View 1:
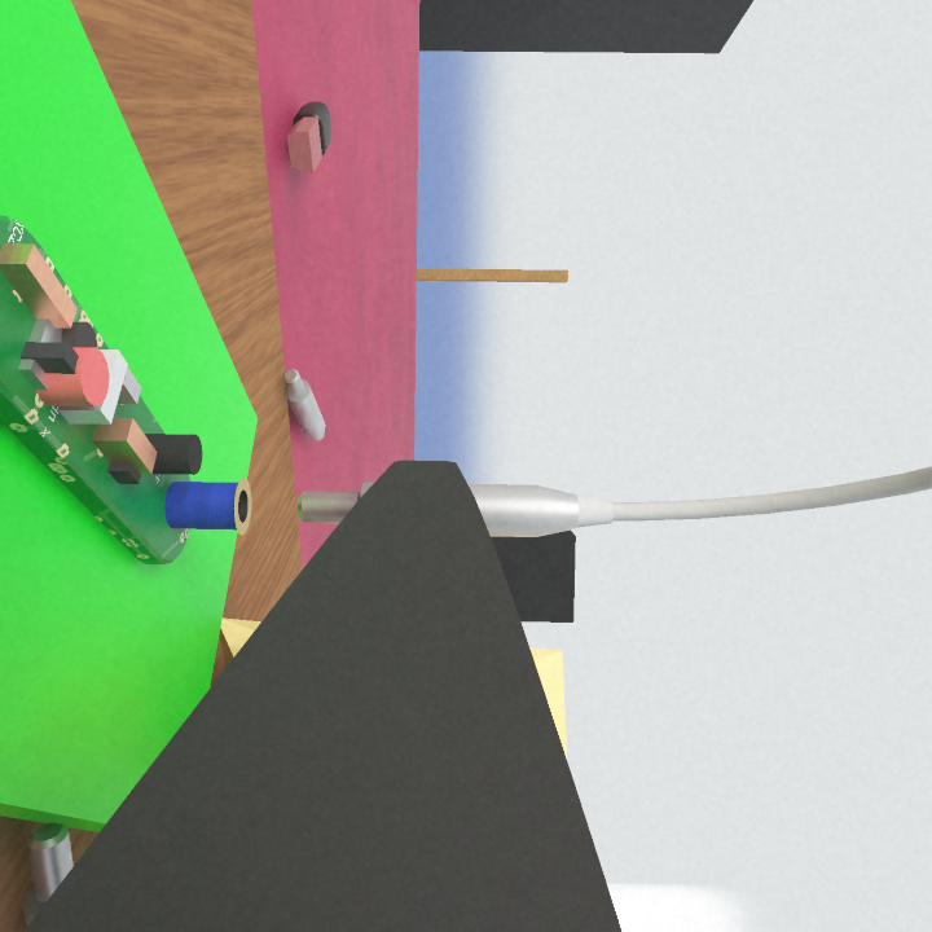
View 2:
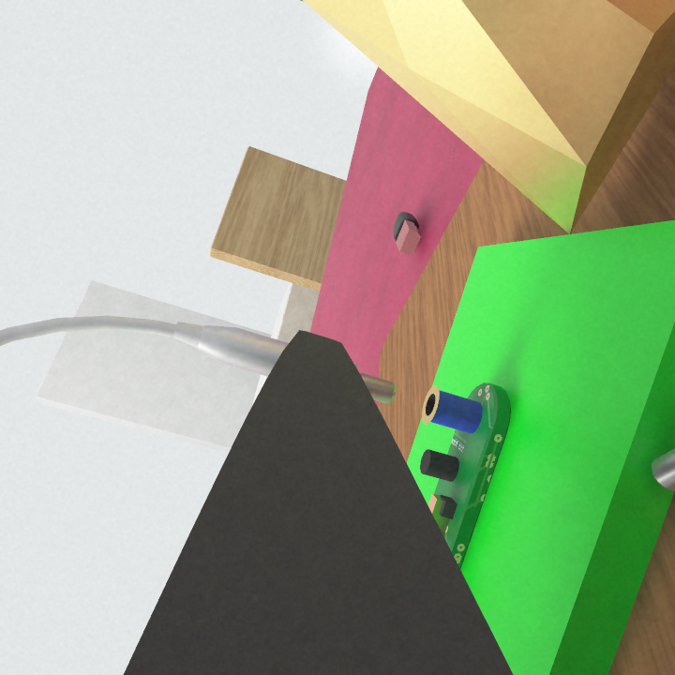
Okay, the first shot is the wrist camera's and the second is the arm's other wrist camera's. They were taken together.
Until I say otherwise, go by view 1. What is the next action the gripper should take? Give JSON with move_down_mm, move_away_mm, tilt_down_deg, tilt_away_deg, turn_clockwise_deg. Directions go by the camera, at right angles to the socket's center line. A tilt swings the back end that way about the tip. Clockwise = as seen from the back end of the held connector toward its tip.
{"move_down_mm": 0.0, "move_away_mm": 0.0, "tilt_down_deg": 0, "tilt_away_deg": 0, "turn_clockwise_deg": 0}
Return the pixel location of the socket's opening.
(242, 506)
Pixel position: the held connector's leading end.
(300, 507)
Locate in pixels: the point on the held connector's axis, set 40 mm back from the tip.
(531, 510)
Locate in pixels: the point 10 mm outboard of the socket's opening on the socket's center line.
(300, 507)
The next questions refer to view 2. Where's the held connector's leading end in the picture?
(393, 393)
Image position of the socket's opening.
(430, 404)
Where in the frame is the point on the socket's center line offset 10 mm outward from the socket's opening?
(393, 393)
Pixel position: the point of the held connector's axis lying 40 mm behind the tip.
(234, 346)
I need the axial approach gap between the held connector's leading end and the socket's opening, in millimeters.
10.0 mm
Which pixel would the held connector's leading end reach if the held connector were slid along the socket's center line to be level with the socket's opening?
(430, 404)
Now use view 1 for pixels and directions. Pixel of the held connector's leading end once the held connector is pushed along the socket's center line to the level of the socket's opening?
(242, 506)
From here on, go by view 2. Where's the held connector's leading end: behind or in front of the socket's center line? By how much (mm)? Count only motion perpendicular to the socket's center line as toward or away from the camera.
0.0 mm
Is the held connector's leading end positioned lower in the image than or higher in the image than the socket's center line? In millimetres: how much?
0.0 mm
